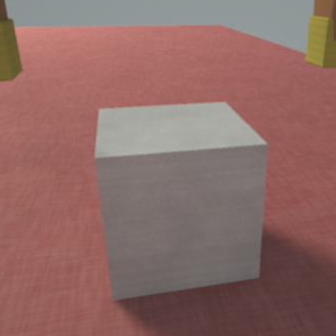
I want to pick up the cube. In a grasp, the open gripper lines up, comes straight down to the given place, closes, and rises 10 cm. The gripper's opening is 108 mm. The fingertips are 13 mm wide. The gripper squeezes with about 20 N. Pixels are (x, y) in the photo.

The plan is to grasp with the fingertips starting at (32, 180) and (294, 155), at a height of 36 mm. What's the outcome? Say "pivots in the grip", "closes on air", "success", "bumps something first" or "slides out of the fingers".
success
